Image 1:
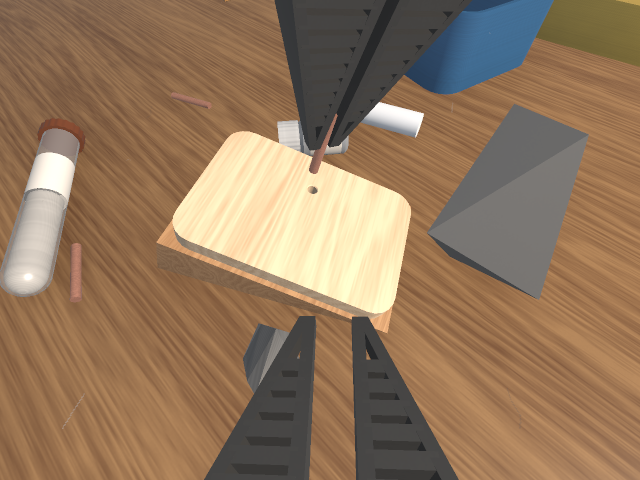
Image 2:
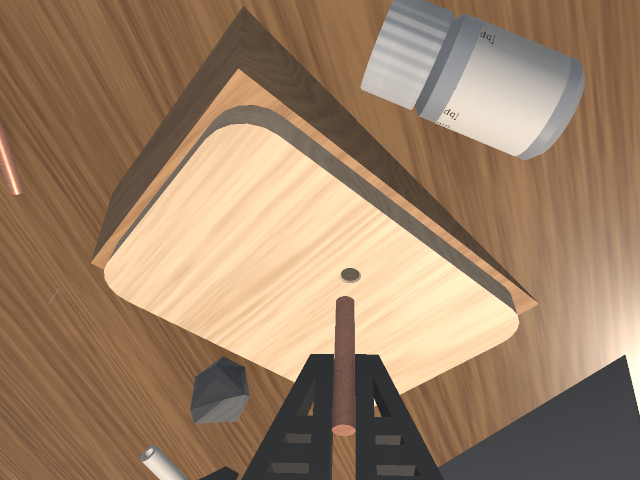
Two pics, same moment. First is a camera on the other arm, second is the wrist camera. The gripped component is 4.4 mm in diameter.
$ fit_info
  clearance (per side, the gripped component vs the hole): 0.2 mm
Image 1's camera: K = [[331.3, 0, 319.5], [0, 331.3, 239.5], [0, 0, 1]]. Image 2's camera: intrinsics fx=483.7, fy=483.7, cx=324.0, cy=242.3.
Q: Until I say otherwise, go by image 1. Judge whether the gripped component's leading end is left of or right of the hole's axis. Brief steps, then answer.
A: Tip at (313, 170), hole at (312, 189)
Gap along the axis ≈ 11.2 mm
Pushed straight in, it lands at (308, 185)
Its miss has a component of 5.2 px left
Scale that way ≈ 2.04 px/mm
Offset = 5.2 / 2.04 = 2.5 mm
So: Left
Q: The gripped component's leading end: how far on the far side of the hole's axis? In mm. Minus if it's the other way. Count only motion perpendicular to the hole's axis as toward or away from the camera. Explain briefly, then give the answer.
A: Image 1: tip at (313, 170), hole at (312, 189)
Image 2: tip at (345, 302), hole at (350, 275)
Let g be the gap along the axis, d the offset away from image 1's camera, and s the offset to the right in image 1
s ≈ -2.6 mm
In image 1 it looks 8.3 mm out along the axis: 0.65 g + 0.76 d + 0.01 s = 8.3
In image 2 it looks 6.3 mm out along the axis: 0.72 g - 0.53 d + 0.44 s = 6.3
Solving: g = 11.3 mm, d = 1.3 mm
So: 1.3
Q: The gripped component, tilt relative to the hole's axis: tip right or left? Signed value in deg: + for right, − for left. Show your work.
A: Tip at (313, 170)
10 mm back along its center line: (318, 154)
If it were straight, that would be at (318, 155)
The difference has a component of 0.2 px left
At about 2.29 px/mm, that's 0.2 / 2.29 = 0.1 mm
Its rear end leans asin(0.1 / 10) = 1° that way, so its tip points right
So: 1
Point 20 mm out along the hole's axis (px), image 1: (322, 161)
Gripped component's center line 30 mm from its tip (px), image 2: (343, 421)
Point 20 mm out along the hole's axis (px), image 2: (349, 339)
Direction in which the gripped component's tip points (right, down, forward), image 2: [0.04, -0.67, 0.74]
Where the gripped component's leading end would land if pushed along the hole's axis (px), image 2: (345, 268)
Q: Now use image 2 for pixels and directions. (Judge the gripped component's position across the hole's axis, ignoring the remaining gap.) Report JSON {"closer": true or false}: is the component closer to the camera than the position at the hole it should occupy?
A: {"closer": true}
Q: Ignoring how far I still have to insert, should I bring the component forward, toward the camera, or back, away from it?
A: I should bring it back.
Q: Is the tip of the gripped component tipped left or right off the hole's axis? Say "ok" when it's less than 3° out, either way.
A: ok
